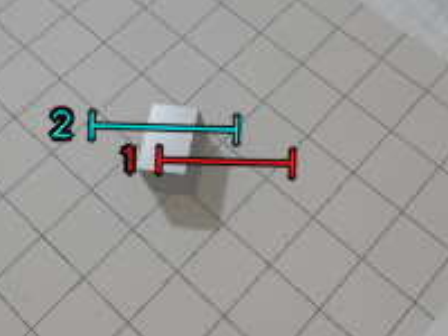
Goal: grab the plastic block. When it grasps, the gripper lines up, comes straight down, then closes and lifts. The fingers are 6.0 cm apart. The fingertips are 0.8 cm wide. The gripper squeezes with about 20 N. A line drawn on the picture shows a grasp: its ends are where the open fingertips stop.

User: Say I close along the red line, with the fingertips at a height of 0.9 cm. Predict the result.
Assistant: A finger hits the plastic block on the way in.
